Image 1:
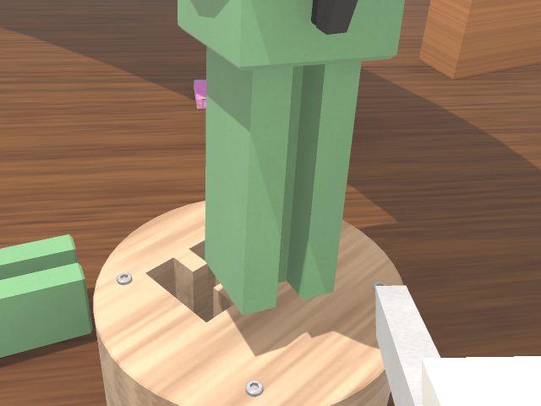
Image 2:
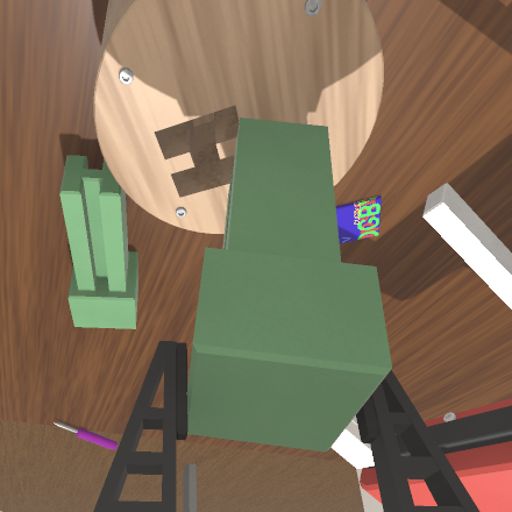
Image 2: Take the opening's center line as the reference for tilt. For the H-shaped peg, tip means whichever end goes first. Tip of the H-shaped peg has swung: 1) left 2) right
2
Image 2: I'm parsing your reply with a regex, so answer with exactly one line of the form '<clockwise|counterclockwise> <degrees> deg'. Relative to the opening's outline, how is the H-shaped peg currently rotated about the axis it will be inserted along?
clockwise 20.6 deg
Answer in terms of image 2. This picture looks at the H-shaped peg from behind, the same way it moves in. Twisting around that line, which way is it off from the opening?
Clockwise.
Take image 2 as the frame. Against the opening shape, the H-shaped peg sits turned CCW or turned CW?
CW
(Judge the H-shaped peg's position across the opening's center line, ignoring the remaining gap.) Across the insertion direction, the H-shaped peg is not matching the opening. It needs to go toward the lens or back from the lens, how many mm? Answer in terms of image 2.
Back from the lens, 3 mm.
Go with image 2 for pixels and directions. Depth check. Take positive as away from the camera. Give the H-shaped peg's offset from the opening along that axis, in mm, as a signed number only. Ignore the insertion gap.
-3
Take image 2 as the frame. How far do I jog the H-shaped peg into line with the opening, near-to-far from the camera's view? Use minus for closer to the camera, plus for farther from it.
+3 mm
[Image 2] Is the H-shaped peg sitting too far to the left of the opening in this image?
No
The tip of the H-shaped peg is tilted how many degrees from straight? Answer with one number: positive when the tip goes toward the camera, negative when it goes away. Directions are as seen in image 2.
-4.7°
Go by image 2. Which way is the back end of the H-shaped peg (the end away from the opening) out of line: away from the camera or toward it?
Toward it
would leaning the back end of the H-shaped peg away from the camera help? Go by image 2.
yes
